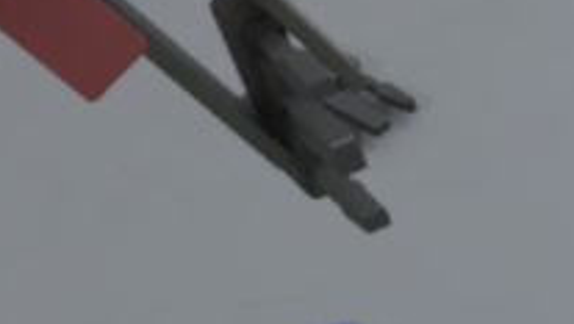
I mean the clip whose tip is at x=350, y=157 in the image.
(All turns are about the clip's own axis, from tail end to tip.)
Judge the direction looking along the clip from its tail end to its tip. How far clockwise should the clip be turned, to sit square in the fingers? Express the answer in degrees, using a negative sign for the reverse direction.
24
